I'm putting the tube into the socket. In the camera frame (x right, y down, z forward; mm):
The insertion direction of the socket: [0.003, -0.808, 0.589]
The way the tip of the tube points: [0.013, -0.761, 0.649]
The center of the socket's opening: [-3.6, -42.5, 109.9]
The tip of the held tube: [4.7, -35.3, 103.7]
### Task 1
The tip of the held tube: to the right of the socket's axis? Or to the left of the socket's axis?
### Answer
Right

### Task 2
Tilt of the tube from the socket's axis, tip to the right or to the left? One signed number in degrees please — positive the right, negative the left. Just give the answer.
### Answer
1

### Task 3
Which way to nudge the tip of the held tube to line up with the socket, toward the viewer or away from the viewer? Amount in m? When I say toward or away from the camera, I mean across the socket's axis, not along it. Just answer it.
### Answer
0.0007 m away

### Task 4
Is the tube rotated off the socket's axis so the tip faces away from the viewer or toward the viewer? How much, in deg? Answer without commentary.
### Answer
4° away
